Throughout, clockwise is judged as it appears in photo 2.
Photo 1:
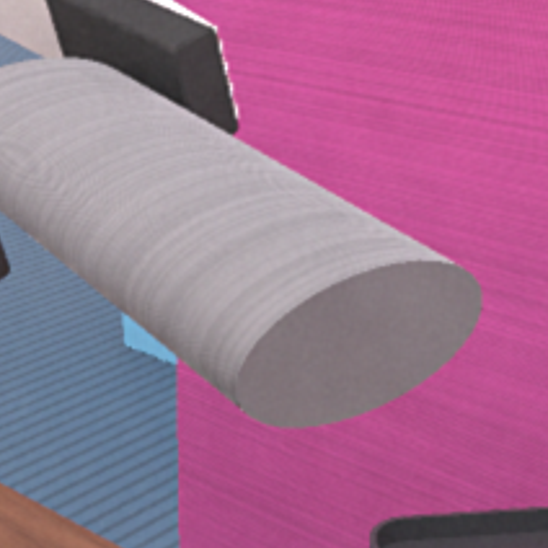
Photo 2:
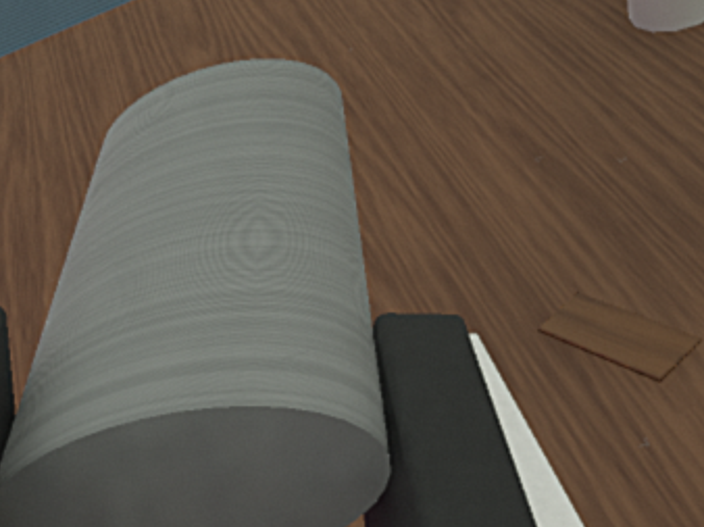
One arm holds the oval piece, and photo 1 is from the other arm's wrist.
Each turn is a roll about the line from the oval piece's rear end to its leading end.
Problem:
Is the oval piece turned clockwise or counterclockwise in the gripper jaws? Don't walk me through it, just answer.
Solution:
Counterclockwise

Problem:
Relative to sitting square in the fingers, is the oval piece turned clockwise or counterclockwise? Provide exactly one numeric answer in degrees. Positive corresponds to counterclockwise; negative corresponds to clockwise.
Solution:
20

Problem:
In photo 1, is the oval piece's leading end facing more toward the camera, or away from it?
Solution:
Toward
